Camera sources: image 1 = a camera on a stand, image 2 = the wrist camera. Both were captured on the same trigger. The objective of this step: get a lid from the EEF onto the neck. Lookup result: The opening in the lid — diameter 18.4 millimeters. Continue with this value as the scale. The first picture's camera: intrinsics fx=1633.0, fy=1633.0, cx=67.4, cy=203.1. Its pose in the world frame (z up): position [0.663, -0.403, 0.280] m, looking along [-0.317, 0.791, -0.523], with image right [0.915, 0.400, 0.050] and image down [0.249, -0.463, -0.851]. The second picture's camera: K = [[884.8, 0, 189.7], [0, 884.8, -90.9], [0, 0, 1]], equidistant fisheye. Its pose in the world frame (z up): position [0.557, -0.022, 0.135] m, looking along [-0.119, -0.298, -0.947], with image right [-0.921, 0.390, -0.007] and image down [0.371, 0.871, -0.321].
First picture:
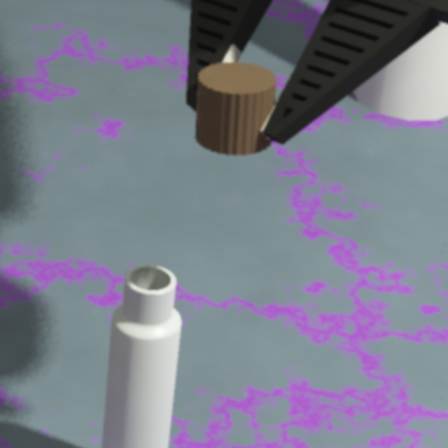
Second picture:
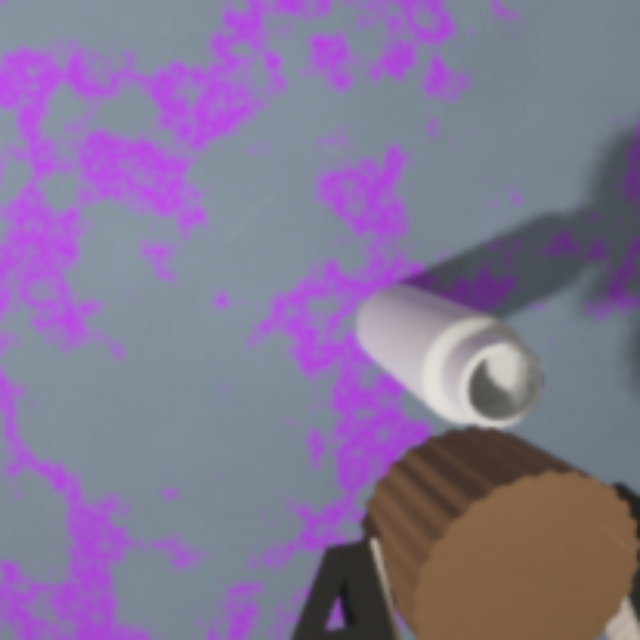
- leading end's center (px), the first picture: x=233, y=138
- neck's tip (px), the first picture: x=150, y=278
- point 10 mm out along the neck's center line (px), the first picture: x=152, y=254
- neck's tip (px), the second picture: x=502, y=385
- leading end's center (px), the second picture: x=460, y=519
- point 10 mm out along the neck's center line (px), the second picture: x=520, y=395
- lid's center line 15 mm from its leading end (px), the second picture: x=510, y=563
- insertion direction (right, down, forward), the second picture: [0.01, 0.32, 0.95]
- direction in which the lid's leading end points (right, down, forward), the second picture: [-0.06, 0.32, 0.95]
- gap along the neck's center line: 67.5 mm
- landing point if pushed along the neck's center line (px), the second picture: x=358, y=401
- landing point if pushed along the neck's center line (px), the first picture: x=212, y=315
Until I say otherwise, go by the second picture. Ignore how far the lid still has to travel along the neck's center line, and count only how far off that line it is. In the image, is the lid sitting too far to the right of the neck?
No
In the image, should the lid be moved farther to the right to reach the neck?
Yes
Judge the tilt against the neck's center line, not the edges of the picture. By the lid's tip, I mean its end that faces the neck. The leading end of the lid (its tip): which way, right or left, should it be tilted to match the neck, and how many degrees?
Right, 4°
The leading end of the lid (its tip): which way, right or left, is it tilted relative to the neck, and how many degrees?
Left, 4°
